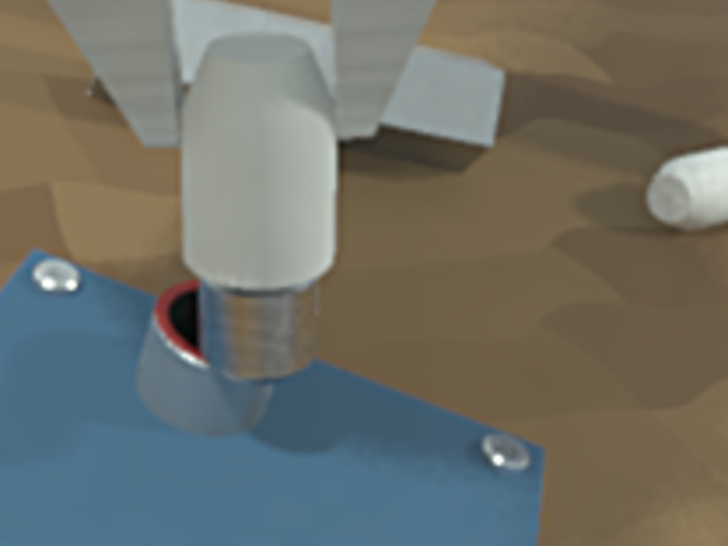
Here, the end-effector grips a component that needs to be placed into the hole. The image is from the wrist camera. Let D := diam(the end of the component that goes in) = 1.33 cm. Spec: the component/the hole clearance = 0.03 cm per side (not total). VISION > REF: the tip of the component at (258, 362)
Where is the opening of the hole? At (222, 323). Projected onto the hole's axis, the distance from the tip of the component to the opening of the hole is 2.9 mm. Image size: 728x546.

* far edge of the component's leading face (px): (265, 342)
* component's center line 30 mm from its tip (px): (258, 117)
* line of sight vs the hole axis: 53.2°
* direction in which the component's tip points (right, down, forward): [0.01, 0.91, 0.41]
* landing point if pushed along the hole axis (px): (251, 380)

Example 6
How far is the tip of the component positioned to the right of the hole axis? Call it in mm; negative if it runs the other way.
5.5

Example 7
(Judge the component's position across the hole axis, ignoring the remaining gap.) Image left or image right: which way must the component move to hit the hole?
Image left

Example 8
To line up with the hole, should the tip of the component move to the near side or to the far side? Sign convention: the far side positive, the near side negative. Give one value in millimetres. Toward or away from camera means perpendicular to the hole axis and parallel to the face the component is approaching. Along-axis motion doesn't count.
8.6

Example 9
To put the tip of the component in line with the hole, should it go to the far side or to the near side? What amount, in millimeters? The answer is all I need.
far side, 8.6 mm

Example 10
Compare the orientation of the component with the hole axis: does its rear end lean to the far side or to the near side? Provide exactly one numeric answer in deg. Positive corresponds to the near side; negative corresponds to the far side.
-5.4

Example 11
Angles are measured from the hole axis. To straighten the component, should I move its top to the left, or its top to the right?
Top to the right

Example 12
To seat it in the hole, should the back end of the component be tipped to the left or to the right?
right
